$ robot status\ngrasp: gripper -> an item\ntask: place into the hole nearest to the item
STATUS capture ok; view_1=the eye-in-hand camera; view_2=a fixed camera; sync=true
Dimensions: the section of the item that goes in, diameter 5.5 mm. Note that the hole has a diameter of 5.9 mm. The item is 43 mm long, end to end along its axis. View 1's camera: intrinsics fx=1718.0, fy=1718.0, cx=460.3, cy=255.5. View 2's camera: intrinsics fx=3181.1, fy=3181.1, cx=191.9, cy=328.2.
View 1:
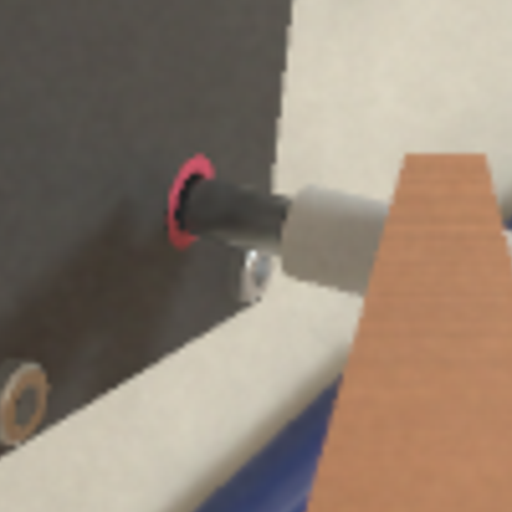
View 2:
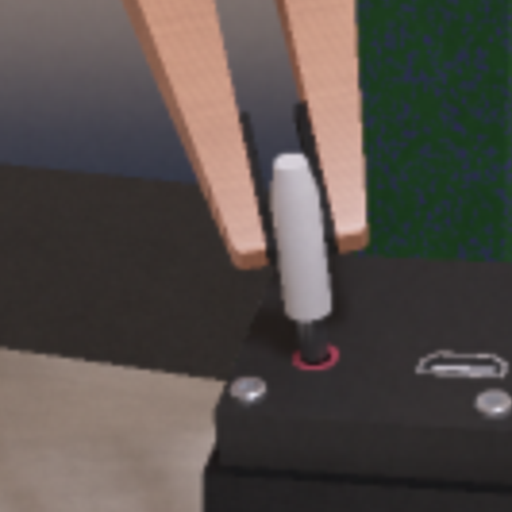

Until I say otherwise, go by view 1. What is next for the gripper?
It's lined up and straight, so guide it straight in.
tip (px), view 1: (192, 204)
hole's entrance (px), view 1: (190, 202)
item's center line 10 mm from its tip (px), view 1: (291, 228)
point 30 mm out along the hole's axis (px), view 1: (499, 278)
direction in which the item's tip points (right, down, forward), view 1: [-0.93, -0.23, 0.29]
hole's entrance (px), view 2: (315, 356)
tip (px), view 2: (314, 356)
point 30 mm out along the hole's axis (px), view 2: (298, 222)
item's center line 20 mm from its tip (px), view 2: (303, 267)
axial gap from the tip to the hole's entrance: 0 mm
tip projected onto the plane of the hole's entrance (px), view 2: (314, 356)
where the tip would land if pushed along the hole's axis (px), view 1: (190, 203)
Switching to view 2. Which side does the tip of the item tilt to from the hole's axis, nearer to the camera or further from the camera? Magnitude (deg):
0°
